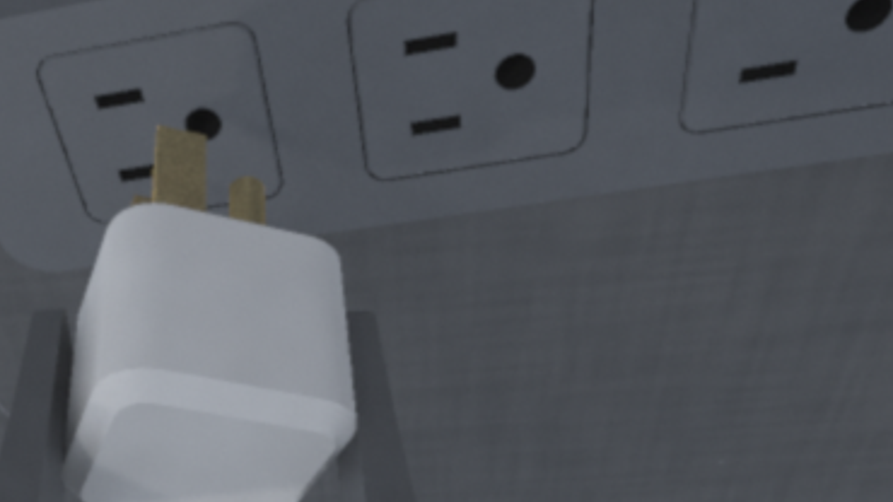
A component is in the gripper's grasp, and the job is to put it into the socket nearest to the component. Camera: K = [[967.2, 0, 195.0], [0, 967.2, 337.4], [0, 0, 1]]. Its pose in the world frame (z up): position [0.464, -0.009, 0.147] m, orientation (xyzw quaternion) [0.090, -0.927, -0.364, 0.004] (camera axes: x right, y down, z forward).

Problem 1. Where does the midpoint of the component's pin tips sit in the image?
(205, 176)

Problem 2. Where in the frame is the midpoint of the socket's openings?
(164, 131)

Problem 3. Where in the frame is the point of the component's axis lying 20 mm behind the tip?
(203, 291)

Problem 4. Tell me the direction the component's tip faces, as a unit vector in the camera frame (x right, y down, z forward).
[0.01, -0.80, 0.60]

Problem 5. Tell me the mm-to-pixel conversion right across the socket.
6.8

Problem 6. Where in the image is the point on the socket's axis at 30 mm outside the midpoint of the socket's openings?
(144, 256)

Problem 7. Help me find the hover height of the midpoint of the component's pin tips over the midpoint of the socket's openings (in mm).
15.8

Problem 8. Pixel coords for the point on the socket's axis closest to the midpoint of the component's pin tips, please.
(154, 191)

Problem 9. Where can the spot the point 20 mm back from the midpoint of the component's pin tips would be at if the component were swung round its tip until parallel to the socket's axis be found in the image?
(196, 270)

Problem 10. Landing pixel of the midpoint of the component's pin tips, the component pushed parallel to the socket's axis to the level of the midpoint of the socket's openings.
(210, 116)

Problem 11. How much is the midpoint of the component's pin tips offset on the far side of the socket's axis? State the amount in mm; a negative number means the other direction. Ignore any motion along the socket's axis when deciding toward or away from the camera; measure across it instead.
-3.4

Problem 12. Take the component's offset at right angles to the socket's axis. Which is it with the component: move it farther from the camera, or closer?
Move it farther from the camera, 3.4 mm.

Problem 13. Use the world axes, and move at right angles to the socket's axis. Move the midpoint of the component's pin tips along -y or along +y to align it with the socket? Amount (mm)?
3.7 mm +y

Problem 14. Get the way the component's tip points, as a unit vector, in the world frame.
[0.07, -0.17, -0.98]

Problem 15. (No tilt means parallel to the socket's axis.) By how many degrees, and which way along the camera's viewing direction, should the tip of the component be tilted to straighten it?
10° away from the camera

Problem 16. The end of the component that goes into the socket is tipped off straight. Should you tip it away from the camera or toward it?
away

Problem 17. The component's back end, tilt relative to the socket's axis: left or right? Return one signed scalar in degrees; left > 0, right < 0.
-4

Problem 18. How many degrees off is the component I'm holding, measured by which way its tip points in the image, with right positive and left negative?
-4°

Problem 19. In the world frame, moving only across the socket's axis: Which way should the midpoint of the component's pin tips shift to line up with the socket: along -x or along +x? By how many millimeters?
6.3 mm +x

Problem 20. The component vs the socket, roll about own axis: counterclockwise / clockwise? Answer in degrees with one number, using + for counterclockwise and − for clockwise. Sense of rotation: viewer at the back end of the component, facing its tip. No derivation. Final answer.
-30

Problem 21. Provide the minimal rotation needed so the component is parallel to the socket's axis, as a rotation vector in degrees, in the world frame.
[10, 4, 0]
